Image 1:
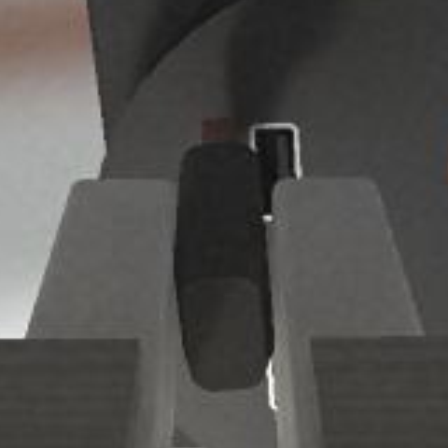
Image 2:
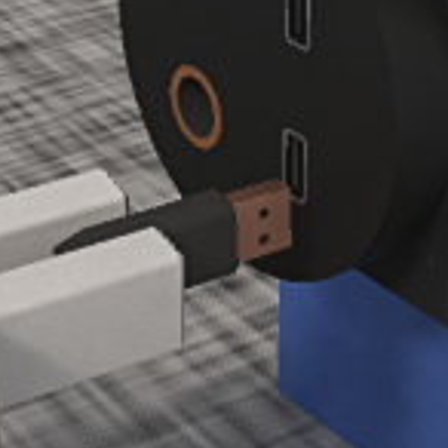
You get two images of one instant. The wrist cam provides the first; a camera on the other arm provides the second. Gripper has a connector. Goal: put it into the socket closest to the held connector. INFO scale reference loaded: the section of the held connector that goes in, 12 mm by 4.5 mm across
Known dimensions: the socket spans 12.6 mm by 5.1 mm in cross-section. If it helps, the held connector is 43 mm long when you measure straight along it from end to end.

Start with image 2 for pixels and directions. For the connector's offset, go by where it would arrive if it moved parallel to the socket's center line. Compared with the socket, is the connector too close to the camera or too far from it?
Too close
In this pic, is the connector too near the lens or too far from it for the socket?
Too near
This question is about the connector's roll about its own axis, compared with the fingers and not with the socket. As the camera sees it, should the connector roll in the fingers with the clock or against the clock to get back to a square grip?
with the clock
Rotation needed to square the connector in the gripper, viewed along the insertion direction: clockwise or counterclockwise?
Clockwise
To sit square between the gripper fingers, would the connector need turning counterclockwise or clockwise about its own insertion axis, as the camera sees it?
Clockwise
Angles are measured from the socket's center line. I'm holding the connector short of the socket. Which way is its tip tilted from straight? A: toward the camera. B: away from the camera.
A
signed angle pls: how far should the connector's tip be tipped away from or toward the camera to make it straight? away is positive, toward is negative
+7°
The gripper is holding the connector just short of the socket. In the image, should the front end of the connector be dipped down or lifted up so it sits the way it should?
up
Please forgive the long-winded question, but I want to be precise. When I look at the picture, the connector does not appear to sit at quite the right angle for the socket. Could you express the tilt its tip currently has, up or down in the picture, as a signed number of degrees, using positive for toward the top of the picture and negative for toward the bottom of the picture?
-3°
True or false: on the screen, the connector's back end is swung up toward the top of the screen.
True
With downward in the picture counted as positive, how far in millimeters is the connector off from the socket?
+7 mm
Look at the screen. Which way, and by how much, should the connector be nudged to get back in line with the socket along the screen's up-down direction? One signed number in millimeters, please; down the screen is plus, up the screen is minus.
-7 mm
